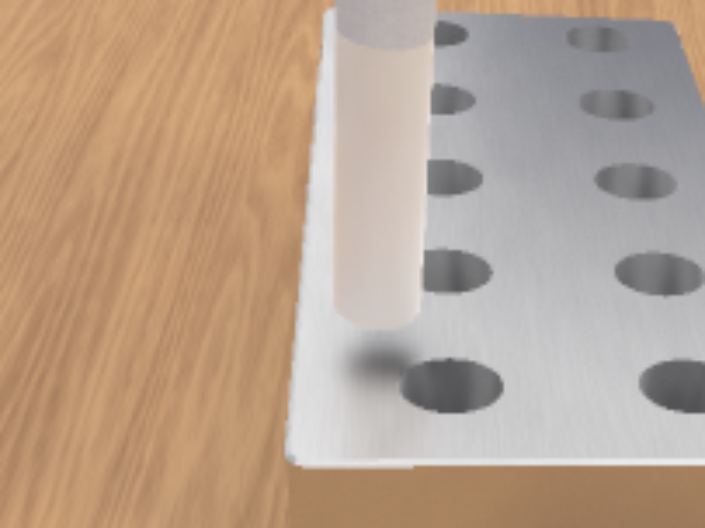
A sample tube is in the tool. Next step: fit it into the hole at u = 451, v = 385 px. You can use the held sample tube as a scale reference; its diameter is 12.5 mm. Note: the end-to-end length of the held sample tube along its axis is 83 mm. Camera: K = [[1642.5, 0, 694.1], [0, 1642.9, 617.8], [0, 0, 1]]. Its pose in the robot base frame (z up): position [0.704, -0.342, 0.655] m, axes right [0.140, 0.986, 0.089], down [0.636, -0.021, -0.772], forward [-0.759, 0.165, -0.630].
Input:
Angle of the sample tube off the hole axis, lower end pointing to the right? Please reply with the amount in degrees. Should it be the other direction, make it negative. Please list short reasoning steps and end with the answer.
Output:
Lower end at (376, 309)
30 mm back along its center line: (382, 114)
If it were straight, that would be at (369, 108)
The difference has a component of 13.1 px to the right
At about 7.68 px/mm, that's 13.1 / 7.68 = 1.7 mm
Its rear end leans asin(1.7 / 30) = 3° that way, so its lower end points to the left
=> -3
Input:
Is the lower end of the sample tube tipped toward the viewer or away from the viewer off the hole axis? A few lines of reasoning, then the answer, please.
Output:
Lower end at (376, 309)
30 mm back along its center line: (382, 114)
If it were straight, that would be at (369, 108)
The difference has a component of 4.7 px toward the viewer
At about 3.03 px/mm, that's 4.7 / 3.03 = 1.6 mm
Its rear end leans asin(1.6 / 30) = 3° that way, so its lower end points away from the viewer
=> Away
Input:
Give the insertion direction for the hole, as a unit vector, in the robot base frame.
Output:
[0.00, 0.00, -1.00]
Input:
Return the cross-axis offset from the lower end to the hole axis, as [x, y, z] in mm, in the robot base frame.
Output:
[13.5, 10.2, 0.0]
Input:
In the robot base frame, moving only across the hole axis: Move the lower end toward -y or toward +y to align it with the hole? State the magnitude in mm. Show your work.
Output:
Move to the right ≈ 10.2 mm, along [0.00, 1.00, 0.00]
Move away from the viewer ≈ -13.5 mm, along [-1.00, 0.00, 0.00]
y: 10.2 × 1.0 + -13.5 × 0.0 = 10.2 mm
=> 10.2 mm +y
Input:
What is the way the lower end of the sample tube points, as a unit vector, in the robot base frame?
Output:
[-0.05, -0.06, -1.00]
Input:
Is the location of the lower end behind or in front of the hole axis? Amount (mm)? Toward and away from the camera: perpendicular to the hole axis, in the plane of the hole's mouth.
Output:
13.5 mm behind
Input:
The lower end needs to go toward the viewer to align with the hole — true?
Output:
Yes
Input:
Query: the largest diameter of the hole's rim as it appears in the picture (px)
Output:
105
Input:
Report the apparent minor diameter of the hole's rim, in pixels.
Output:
55
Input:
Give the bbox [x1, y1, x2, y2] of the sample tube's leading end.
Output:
[337, 288, 415, 330]
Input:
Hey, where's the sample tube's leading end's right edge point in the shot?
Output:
(416, 311)
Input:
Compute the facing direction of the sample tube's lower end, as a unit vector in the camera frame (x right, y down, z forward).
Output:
[-0.15, 0.74, 0.66]
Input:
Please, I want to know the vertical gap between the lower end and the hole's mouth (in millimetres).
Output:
4.4
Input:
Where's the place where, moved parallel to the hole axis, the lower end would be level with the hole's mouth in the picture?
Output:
(377, 336)
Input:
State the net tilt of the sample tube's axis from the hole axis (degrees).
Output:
4
